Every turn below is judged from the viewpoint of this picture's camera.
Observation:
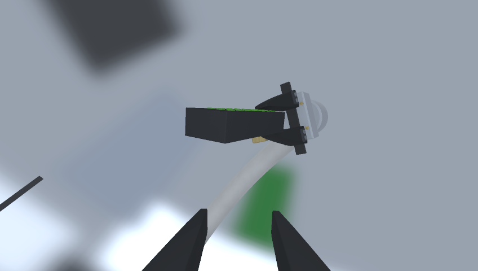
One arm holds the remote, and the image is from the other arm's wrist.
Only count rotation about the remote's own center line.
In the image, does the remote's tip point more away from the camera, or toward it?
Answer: toward

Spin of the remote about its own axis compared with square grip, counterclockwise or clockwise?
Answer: clockwise
